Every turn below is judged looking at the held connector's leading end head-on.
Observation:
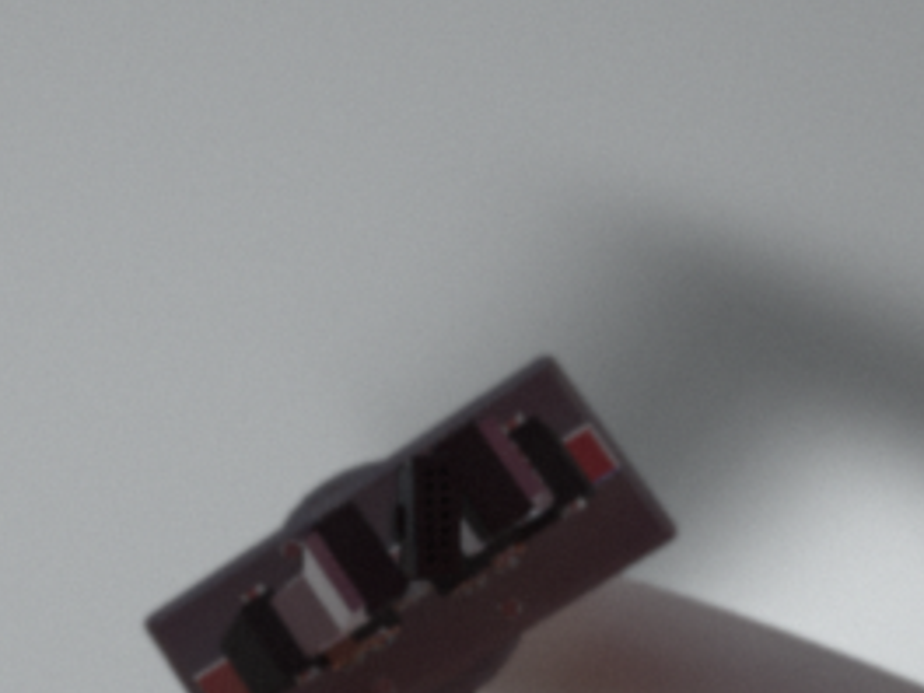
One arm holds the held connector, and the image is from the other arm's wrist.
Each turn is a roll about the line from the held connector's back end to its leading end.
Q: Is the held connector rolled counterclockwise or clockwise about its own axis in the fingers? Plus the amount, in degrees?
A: 31° clockwise
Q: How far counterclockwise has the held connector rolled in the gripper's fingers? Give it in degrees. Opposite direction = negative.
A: -31
